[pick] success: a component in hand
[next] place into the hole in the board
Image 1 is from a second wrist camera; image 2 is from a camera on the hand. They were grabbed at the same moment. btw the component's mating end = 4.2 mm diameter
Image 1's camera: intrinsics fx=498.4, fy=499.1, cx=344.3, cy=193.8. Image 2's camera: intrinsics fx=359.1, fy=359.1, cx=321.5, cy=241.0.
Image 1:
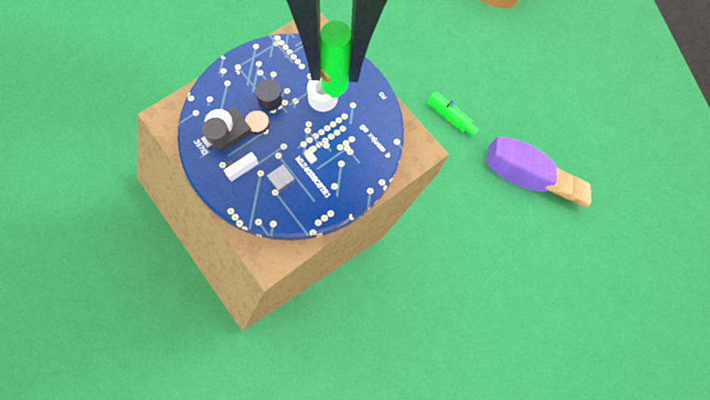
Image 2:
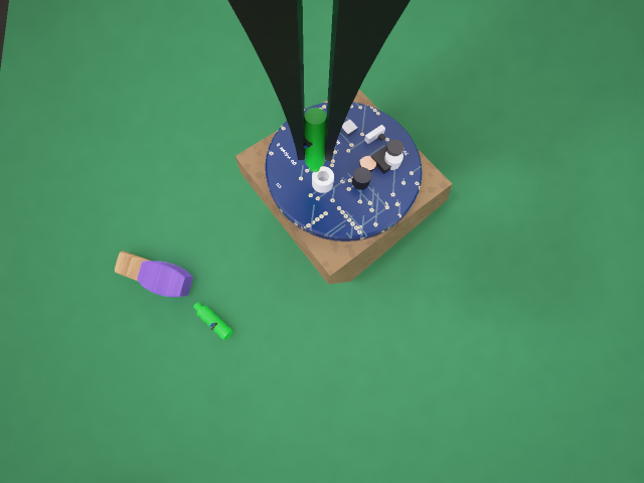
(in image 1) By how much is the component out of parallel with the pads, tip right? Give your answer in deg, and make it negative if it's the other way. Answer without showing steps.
-0.2
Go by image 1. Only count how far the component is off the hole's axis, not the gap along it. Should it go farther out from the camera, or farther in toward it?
Farther out from the camera, 2 mm.
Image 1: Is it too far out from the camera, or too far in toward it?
Too far in toward the camera, 2 mm.
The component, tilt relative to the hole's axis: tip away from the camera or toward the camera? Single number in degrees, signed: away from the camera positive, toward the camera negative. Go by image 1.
+4.1
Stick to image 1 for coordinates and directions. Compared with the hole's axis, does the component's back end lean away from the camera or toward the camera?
Toward
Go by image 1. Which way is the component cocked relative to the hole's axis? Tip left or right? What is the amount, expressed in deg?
Left, 0.1 deg
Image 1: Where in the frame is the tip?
(334, 91)
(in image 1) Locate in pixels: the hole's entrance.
(322, 87)
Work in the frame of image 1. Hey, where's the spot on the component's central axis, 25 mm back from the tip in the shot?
(335, 43)
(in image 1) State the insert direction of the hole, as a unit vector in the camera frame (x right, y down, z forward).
[-0.03, 0.33, 0.94]
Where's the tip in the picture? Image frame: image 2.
(314, 168)
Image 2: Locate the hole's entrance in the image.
(323, 176)
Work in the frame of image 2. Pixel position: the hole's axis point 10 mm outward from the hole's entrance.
(323, 162)
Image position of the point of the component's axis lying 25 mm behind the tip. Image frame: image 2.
(315, 124)
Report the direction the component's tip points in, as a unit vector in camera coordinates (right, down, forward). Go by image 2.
[-0.03, 0.40, 0.92]
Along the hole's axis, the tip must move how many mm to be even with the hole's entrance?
2 mm
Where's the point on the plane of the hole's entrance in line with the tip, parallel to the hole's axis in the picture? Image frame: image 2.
(314, 170)
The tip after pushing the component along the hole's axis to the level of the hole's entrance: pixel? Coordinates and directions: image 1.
(334, 95)
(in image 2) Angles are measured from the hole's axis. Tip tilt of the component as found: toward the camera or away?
As found, the tip is tilted 4.1° toward the camera.
